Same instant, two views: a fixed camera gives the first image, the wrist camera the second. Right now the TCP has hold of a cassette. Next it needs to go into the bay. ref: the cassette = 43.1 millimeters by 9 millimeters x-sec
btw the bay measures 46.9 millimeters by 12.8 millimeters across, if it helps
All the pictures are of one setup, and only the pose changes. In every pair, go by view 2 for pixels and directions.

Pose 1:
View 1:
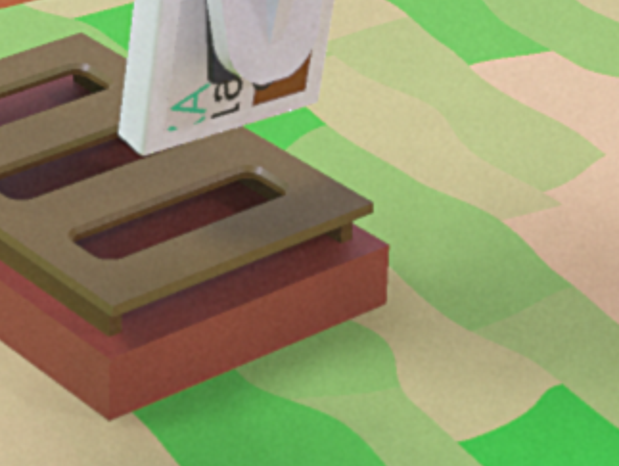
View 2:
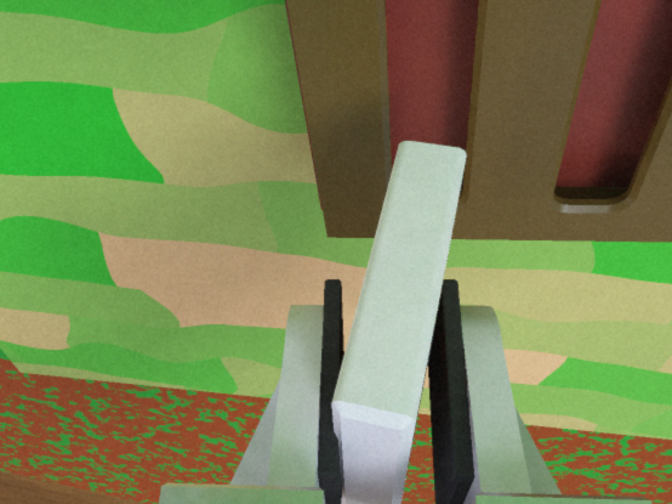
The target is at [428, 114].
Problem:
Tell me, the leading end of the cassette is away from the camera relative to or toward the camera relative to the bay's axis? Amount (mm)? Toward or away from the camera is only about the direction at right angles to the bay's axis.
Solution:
away, 8.9 mm

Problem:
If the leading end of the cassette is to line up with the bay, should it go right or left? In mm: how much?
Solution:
right, 0.4 mm

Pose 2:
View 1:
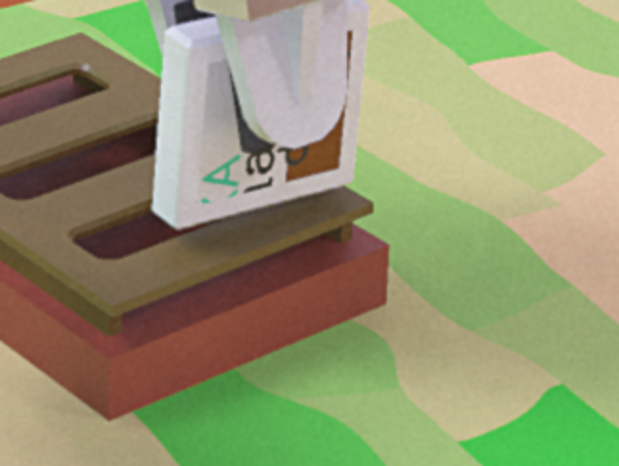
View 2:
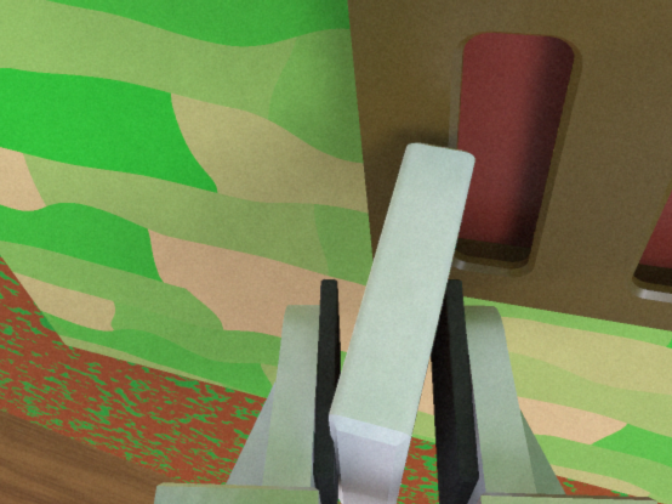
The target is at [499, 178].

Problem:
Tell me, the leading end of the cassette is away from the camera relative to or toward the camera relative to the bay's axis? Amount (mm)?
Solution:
away, 11.4 mm

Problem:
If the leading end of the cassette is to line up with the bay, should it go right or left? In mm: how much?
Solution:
right, 8.4 mm

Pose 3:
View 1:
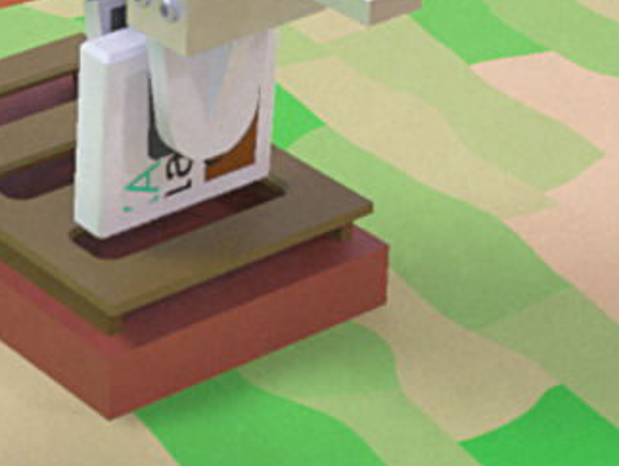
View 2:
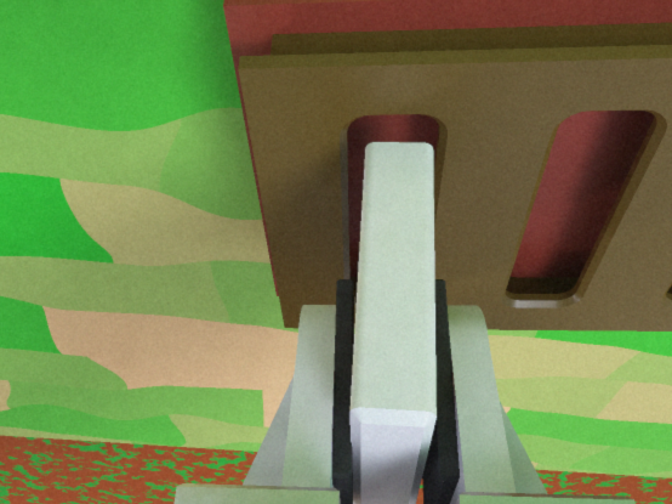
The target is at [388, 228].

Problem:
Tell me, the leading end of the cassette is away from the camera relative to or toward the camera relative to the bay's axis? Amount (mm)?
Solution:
toward, 1.5 mm

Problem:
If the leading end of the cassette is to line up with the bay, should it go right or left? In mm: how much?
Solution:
left, 0.8 mm

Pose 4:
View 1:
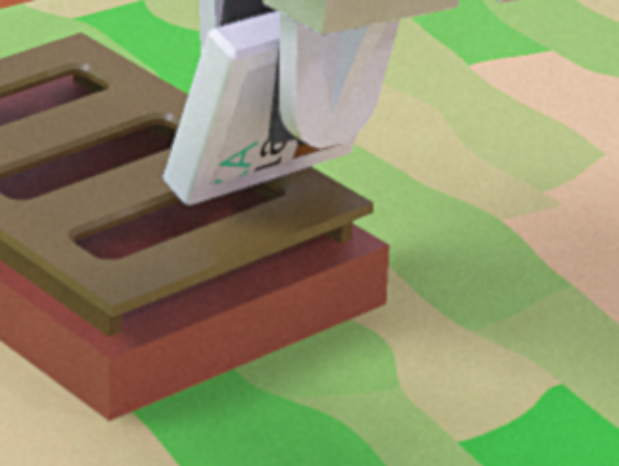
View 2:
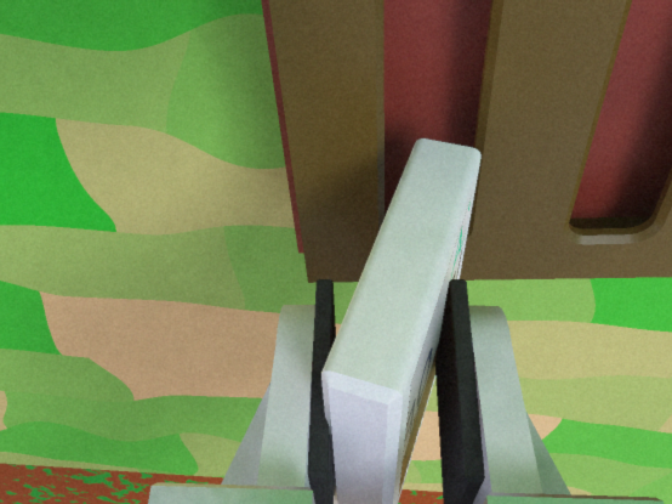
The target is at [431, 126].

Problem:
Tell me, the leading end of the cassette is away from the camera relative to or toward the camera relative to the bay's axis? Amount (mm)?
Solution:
away, 21.4 mm
